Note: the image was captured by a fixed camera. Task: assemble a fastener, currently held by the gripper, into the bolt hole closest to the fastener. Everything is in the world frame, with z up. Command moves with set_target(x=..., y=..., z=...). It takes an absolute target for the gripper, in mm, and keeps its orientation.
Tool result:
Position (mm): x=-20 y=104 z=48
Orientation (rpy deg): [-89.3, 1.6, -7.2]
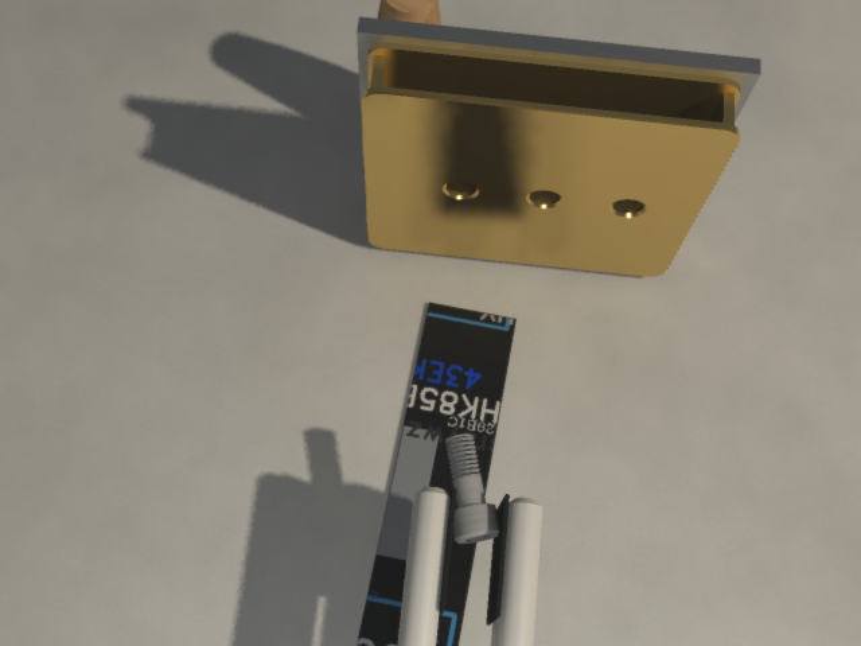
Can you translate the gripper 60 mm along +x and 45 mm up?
set_target(x=40, y=104, z=93)
